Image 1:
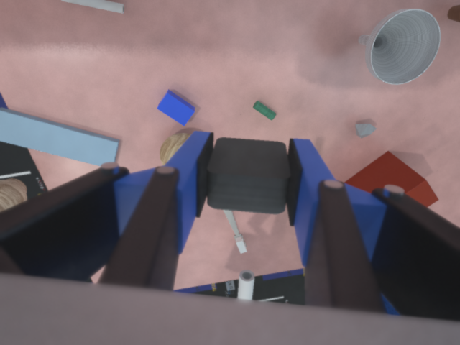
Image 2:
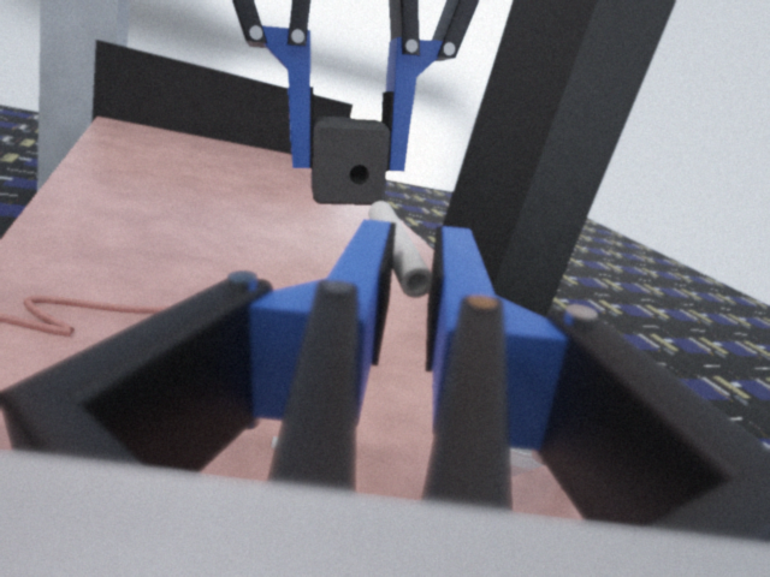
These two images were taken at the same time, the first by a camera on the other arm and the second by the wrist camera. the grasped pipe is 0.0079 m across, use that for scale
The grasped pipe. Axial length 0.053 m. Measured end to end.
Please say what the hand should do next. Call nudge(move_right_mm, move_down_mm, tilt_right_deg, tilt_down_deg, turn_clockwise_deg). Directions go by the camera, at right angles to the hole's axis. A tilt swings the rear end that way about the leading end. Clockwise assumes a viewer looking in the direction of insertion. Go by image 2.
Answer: nudge(0.0, 0.0, 0, 0, 0)
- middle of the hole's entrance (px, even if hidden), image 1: (255, 188)
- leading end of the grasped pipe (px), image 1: (247, 275)
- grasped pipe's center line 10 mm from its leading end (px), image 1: (245, 288)
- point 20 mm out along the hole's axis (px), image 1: (251, 224)
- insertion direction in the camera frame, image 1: [0.04, -0.87, -0.48]
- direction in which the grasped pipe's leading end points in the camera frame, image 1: [0.04, -0.87, -0.49]
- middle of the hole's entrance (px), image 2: (359, 174)
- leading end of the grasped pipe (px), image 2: (380, 213)
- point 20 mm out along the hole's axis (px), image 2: (366, 187)
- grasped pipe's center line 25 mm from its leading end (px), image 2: (394, 240)
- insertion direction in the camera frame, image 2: [-0.17, -0.42, 0.89]
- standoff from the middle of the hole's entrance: 53.2 mm
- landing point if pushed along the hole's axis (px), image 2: (359, 174)
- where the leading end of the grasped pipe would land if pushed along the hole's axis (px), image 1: (255, 188)
